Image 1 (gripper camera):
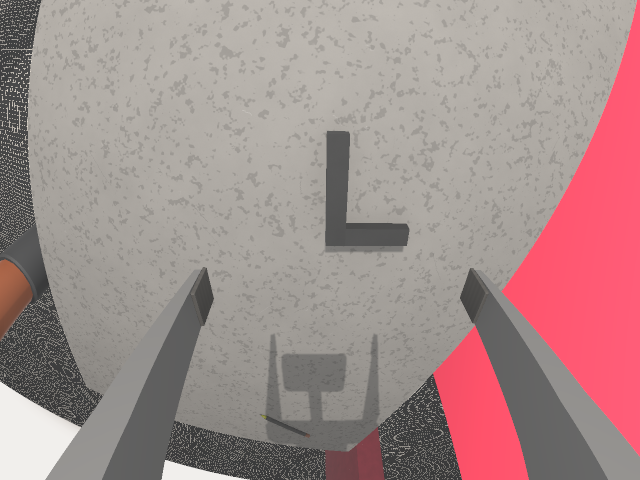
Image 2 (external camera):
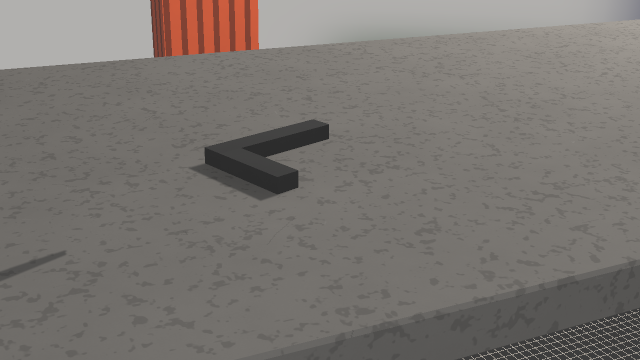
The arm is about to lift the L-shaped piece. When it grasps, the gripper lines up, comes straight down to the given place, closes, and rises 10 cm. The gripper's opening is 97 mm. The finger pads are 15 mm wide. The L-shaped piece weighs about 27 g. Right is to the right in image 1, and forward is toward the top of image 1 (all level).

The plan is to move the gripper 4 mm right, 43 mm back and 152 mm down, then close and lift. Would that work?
Yes

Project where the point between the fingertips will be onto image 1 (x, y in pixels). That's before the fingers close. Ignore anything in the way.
(332, 209)

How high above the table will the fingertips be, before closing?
5 mm

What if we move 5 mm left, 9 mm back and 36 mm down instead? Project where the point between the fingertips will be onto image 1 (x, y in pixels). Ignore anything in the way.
(325, 251)

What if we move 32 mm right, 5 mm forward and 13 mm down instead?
(420, 252)

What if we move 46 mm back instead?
(337, 361)

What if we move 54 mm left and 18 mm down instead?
(210, 258)
